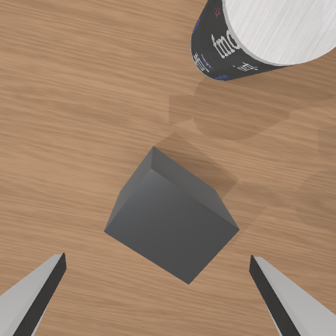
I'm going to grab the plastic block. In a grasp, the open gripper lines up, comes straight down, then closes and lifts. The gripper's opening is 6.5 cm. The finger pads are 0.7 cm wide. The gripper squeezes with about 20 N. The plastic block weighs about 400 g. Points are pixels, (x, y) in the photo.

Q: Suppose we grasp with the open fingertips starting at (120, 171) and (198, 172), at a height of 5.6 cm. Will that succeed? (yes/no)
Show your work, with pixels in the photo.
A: Way in: clear.
The fingers overlap it by 2.7 cm from their tips.
They meet a corner or a slope.
That's too steep for friction to hold.
Answer: no
